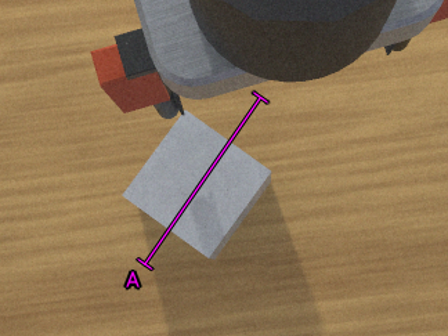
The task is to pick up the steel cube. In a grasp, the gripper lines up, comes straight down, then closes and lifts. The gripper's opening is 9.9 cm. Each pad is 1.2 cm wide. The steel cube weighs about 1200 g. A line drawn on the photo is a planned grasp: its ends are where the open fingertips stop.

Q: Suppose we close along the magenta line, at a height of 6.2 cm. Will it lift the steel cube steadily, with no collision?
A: No.
